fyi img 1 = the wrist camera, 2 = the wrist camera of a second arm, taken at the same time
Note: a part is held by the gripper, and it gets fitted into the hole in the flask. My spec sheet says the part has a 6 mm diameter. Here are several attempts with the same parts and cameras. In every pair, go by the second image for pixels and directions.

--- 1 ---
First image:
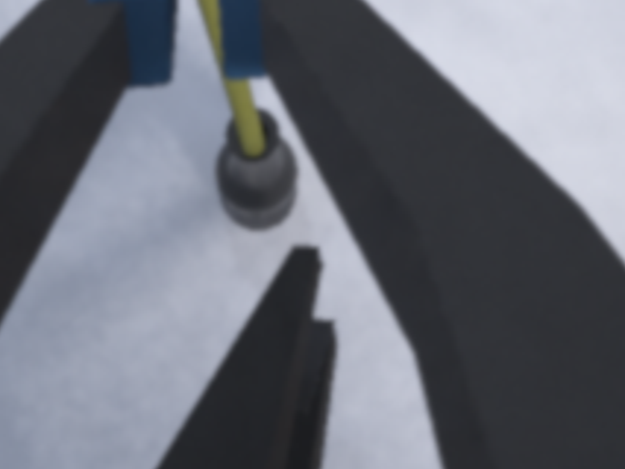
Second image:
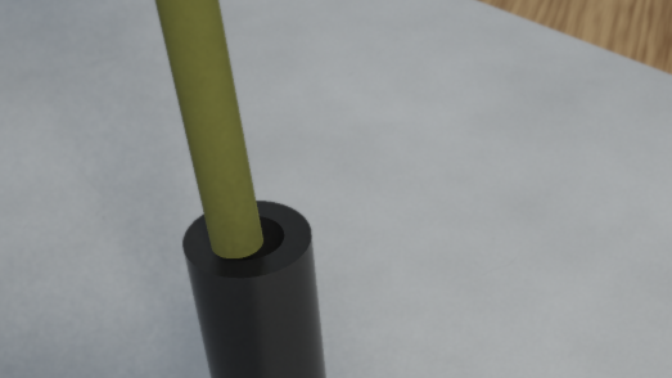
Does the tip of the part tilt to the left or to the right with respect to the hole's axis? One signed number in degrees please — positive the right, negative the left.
2
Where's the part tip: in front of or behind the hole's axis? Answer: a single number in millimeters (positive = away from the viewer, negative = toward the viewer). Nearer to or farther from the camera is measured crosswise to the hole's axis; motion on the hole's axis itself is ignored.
-3
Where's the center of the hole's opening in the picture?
(247, 237)

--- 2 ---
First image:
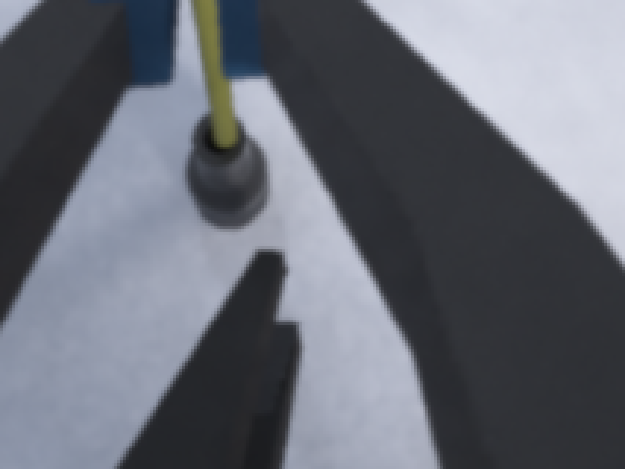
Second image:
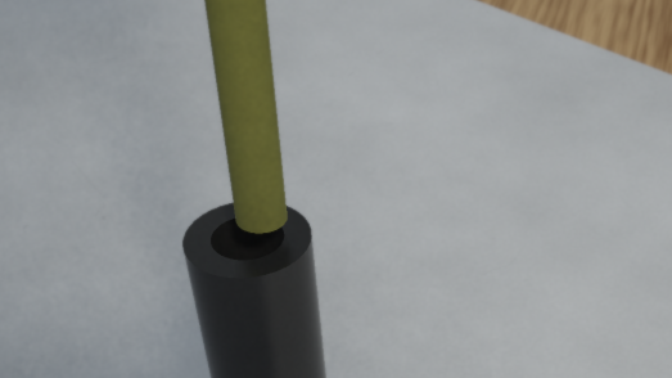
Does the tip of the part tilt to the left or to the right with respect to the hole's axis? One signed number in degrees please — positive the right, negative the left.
-1
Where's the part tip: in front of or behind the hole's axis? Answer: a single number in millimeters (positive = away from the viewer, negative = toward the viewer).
-1
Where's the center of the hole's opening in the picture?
(247, 237)

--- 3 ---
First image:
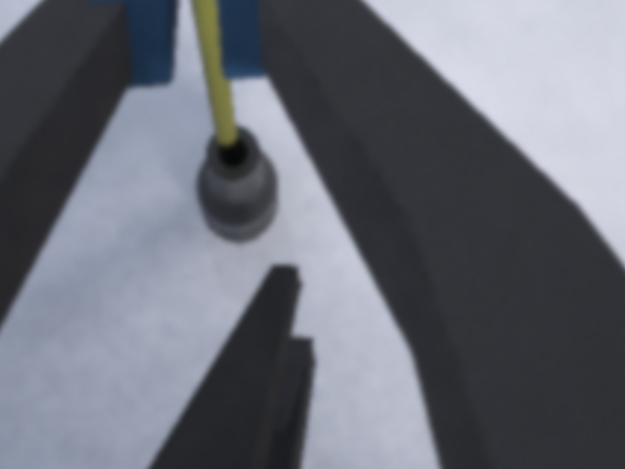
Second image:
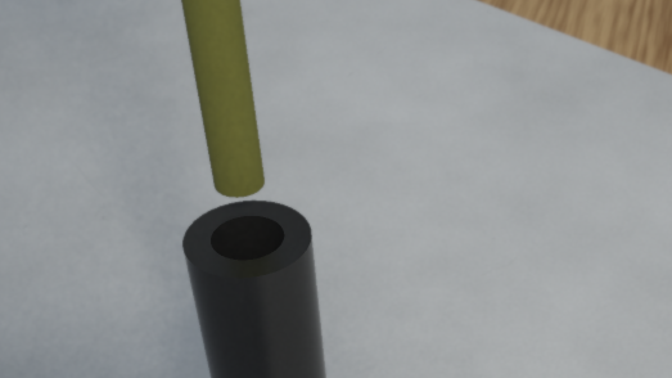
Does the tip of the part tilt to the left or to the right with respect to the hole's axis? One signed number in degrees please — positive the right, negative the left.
0
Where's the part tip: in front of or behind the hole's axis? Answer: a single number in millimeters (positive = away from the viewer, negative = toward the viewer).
5
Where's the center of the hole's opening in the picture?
(247, 237)

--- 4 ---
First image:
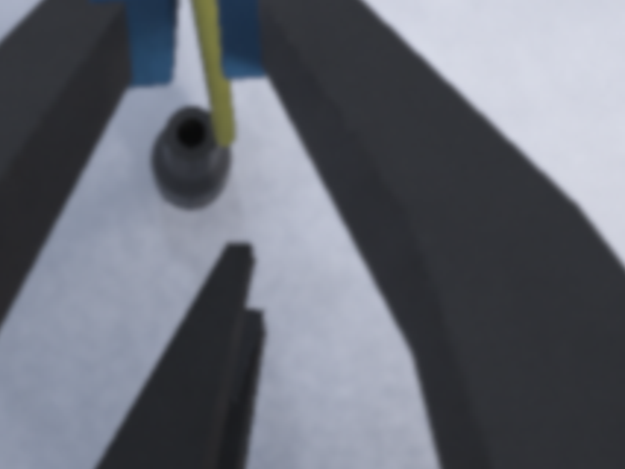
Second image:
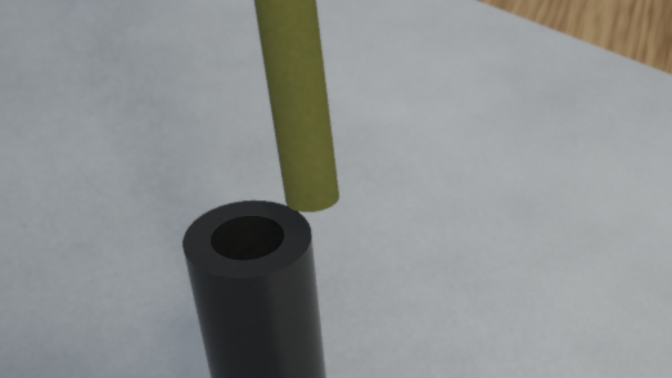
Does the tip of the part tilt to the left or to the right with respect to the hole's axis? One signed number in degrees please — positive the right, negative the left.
2
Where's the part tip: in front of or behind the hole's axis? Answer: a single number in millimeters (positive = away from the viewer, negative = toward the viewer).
-6
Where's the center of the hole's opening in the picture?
(247, 237)

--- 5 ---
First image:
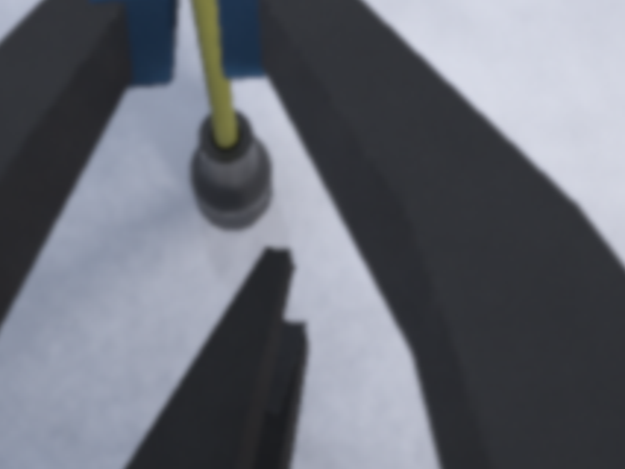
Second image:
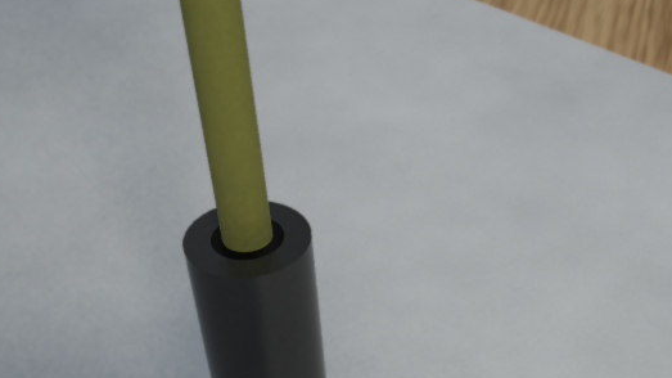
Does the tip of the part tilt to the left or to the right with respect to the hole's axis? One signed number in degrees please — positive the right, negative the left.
0
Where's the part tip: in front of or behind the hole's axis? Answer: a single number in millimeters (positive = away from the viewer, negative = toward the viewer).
0
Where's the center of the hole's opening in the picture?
(247, 237)
